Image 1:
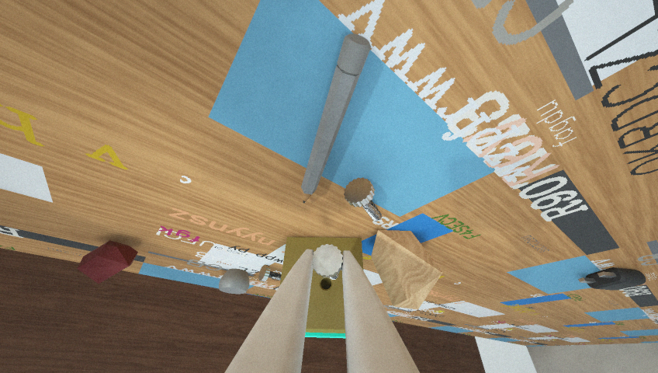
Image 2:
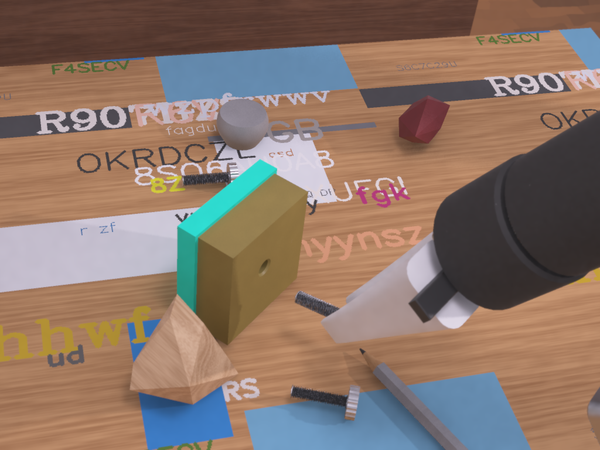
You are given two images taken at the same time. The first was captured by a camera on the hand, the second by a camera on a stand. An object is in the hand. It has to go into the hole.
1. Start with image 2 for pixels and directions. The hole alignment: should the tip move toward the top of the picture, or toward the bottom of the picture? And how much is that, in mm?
5 mm up
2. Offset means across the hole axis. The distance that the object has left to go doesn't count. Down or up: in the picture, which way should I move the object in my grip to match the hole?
up
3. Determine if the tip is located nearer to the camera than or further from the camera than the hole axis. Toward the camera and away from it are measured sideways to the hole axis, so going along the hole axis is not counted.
Nearer
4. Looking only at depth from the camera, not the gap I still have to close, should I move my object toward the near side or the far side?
Toward the far side.
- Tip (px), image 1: (333, 274)
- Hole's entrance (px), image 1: (326, 283)
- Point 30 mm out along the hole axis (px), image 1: (324, 271)
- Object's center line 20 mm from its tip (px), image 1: (330, 267)
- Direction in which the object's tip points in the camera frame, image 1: [0.12, 0.55, 0.83]
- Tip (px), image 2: (297, 296)
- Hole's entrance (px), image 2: (264, 267)
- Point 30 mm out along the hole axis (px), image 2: (306, 292)
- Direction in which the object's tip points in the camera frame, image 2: [-0.86, -0.36, 0.36]
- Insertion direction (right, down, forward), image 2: [-0.81, -0.46, 0.36]
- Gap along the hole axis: 28 mm
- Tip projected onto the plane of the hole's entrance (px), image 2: (257, 272)
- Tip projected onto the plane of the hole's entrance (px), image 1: (334, 285)
